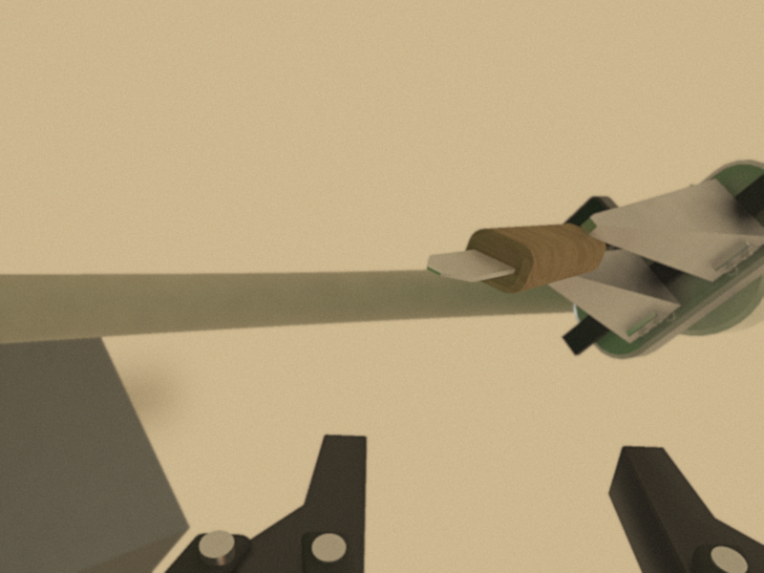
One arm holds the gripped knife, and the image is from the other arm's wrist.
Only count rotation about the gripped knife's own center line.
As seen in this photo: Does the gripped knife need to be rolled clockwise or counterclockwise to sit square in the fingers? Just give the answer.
clockwise
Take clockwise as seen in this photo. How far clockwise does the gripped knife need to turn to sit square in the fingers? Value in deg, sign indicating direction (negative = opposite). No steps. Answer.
26
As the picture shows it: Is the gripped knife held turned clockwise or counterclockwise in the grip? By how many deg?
counterclockwise, 26°
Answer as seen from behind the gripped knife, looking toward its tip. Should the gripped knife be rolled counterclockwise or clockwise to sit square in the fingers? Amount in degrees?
counterclockwise, 26°
